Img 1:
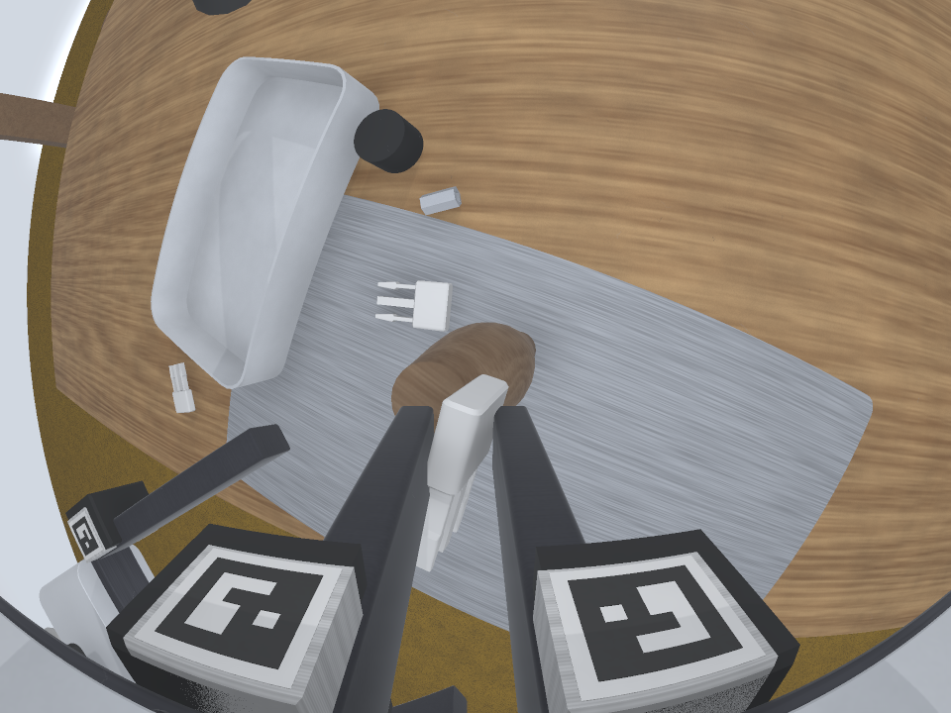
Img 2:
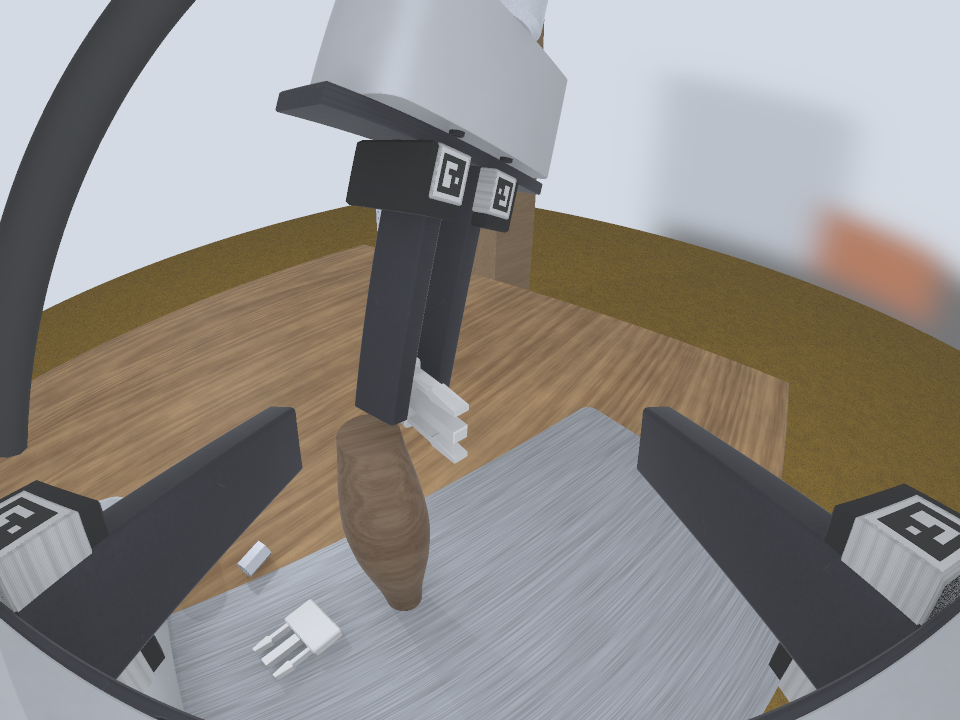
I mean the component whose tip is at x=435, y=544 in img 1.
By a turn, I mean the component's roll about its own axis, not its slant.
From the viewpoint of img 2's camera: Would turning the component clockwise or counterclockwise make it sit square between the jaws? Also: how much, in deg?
clockwise, 18°

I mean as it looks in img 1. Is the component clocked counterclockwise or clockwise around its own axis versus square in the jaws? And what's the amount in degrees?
clockwise, 18°

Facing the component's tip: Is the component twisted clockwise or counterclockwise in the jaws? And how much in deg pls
counterclockwise, 18°
